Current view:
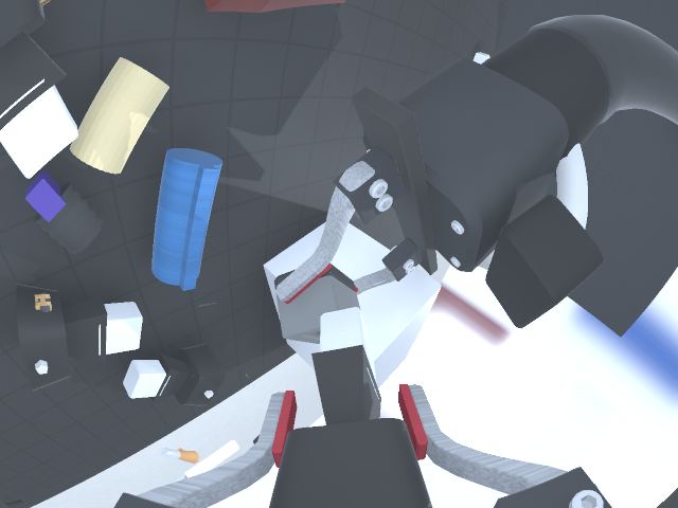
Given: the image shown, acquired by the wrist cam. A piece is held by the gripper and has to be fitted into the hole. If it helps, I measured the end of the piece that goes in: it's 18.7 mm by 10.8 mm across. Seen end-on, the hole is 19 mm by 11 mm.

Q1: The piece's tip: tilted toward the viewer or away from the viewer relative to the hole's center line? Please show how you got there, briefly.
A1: If it were straight, the piece would be seen about 80° from end-on
It's seen about 51° from end-on
Its rear end leans 80 - 51 = 29° toward the viewer, so its tip points away from the viewer
Answer: away

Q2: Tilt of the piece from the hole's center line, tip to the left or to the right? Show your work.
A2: Tip at (347, 330)
30 mm back along its center line: (354, 431)
If it were straight, that would be at (371, 434)
The difference has a component of 17.1 px to the left
At about 4.1 px/mm, that's 17.1 / 4.1 = 4.2 mm
Its rear end leans asin(4.2 / 30) = 8° that way, so its tip points to the right
Answer: right

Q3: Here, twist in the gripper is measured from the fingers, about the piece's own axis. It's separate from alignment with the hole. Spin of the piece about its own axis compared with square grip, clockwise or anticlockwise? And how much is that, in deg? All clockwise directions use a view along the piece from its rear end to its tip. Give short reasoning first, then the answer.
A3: Across its tip, its midline runs from (329, 334) to (365, 327)
Square in the fingers, that would run from (329, 331) to (365, 329)
So it's rolled about 12° anticlockwise
Answer: 12° anticlockwise

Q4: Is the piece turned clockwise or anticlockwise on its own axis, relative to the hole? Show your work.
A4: Across its tip, its midline runs from (329, 334) to (365, 327)
Matched to the hole, that would run from (331, 335) to (364, 325)
So it's rolled about 10° clockwise
Answer: clockwise

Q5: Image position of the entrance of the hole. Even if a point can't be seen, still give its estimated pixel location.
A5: (327, 334)

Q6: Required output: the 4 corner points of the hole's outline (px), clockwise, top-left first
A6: (303, 336), (331, 328), (349, 333), (324, 340)

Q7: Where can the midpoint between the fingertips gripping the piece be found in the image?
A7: (347, 396)

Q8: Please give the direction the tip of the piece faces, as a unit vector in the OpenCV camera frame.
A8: [-0.03, -0.59, 0.81]

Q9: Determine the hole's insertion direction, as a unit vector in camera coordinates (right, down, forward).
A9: [-0.21, -0.88, 0.42]

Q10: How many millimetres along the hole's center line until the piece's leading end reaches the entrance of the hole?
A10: 5.4 mm

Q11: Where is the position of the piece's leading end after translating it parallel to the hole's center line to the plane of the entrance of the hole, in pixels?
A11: (343, 312)

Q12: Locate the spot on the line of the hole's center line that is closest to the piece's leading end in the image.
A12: (330, 348)
